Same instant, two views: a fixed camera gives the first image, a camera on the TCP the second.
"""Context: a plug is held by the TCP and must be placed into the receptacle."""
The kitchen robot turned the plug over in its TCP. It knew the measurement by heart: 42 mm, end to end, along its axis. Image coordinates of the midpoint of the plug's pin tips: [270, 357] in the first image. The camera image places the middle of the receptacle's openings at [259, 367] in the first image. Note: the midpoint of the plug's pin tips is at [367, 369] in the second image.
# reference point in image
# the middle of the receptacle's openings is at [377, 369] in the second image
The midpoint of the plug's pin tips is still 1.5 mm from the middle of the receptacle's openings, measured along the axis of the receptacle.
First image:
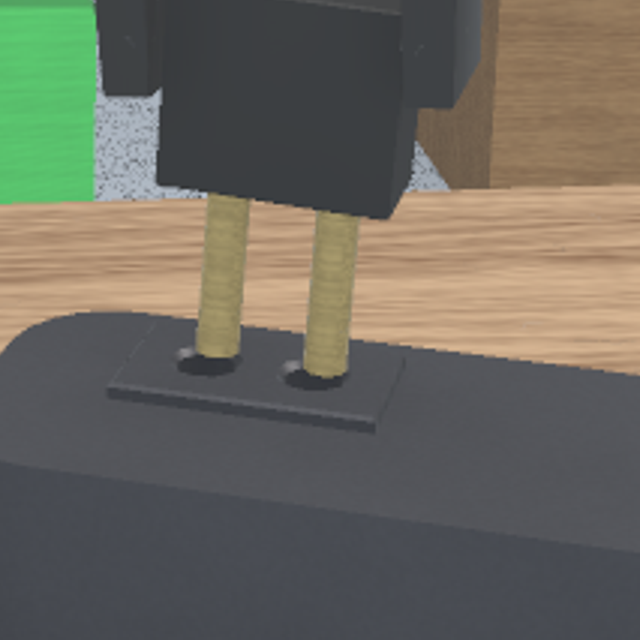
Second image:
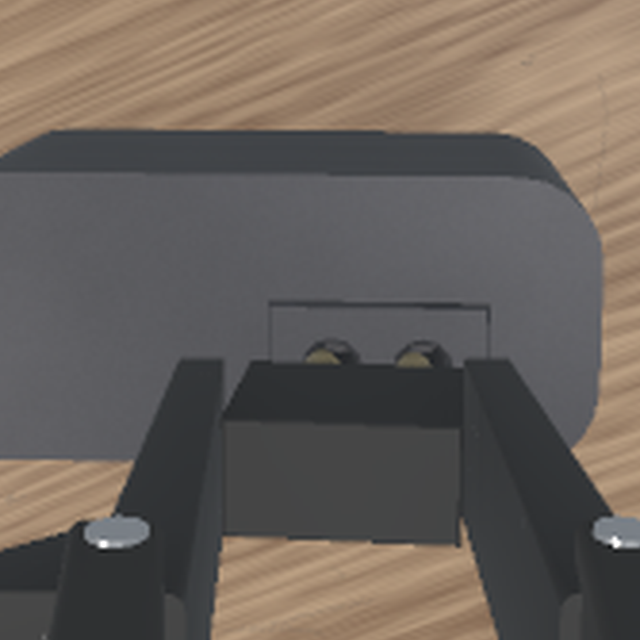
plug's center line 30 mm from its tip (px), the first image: [292, 95]
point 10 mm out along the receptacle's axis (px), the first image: [262, 281]
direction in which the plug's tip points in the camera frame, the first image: [-0.08, 0.97, 0.25]
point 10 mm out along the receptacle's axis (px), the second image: [376, 391]
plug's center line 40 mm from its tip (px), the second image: [342, 474]
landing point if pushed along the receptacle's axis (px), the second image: [368, 366]
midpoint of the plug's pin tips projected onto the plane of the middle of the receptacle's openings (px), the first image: [270, 370]
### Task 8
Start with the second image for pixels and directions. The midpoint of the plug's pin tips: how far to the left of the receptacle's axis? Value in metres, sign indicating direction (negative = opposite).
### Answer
0.001
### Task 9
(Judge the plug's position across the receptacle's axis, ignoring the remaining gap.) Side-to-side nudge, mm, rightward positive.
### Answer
1 mm
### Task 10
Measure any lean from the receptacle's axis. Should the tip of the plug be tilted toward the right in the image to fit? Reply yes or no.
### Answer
no
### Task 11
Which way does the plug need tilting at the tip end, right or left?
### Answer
Left
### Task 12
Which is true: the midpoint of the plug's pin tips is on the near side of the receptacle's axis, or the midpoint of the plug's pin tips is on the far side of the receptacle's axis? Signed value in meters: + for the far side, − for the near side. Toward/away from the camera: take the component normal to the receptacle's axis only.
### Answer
0.000
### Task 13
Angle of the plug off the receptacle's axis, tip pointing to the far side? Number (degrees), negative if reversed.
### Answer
0
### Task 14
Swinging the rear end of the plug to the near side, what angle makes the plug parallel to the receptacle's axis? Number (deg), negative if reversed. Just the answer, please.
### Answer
0
